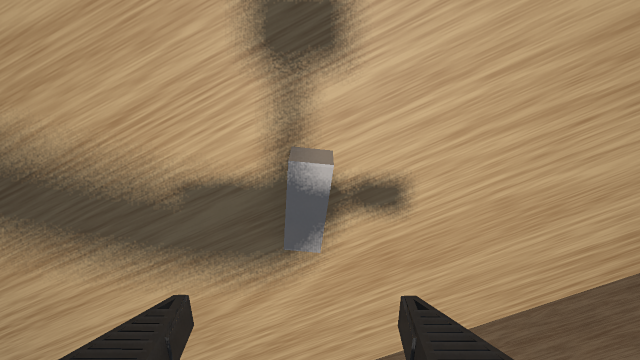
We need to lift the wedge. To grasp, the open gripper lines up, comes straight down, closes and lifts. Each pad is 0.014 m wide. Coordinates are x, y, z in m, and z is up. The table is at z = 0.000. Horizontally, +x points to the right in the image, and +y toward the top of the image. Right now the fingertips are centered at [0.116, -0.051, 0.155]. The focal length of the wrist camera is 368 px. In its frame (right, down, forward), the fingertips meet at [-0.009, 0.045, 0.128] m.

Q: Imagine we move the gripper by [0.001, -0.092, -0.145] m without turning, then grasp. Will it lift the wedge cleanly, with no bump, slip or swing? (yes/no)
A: no
